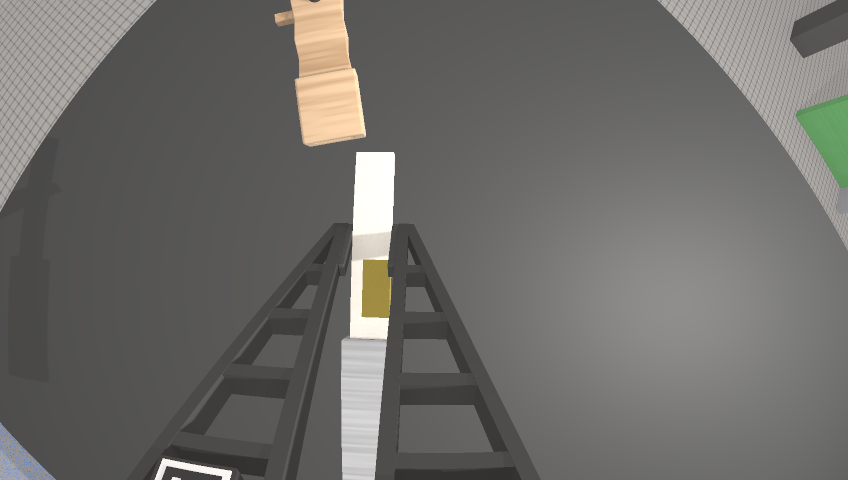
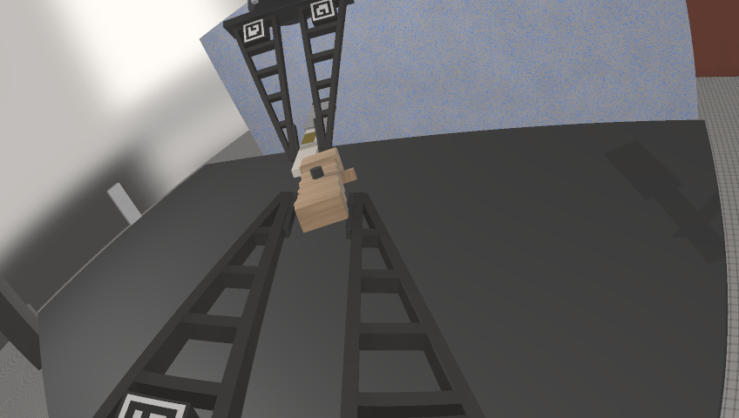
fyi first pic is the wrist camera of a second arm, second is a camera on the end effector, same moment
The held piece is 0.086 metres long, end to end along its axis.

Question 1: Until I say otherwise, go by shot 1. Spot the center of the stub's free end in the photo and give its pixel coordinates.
x=375, y=153

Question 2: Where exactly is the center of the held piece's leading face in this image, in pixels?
x=335, y=140

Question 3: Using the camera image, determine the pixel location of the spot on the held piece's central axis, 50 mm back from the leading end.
x=317, y=1

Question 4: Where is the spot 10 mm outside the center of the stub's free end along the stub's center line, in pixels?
x=377, y=125

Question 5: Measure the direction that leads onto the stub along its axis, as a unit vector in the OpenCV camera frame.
[-0.02, 1.00, -0.09]

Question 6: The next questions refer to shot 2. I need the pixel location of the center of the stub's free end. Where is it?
x=302, y=171

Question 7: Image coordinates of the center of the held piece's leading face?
x=322, y=163

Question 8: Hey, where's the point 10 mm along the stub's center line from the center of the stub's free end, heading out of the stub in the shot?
x=300, y=180

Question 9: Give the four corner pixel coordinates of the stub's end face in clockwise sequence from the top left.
x=291, y=170, x=312, y=165, x=314, y=173, x=293, y=177

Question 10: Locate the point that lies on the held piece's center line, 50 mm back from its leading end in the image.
x=321, y=186

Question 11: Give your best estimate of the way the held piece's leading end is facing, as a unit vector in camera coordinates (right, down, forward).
[-0.11, -0.31, 0.95]

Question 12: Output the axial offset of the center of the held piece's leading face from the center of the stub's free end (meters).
0.0035 m

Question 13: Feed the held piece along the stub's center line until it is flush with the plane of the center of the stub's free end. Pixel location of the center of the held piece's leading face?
x=323, y=160

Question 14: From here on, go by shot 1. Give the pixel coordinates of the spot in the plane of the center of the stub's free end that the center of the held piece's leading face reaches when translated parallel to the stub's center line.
x=334, y=150

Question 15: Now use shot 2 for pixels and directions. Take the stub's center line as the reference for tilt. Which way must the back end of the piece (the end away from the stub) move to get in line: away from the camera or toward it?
Away from the camera

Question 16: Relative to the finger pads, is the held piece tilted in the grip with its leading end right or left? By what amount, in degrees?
Left, 6 degrees

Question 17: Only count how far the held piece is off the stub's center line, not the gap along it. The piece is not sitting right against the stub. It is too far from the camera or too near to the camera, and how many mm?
Too near to the camera, by 10.3 mm.

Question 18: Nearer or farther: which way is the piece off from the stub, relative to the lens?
Nearer

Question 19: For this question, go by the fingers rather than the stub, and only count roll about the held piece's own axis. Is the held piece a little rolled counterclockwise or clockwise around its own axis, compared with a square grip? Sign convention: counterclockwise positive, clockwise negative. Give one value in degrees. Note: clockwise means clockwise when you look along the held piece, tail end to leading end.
18

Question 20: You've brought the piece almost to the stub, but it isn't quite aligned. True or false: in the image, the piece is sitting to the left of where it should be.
False

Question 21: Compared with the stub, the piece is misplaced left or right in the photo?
Right

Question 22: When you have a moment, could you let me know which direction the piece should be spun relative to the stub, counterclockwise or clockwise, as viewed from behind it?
Clockwise

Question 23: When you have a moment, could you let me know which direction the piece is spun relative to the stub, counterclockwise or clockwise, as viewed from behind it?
Counterclockwise

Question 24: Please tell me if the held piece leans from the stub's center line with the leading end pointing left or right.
Left

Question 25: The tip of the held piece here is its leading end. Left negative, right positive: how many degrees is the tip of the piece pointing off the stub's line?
-2°

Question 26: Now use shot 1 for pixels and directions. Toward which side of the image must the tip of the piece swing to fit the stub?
Left

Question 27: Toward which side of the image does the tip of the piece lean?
Right
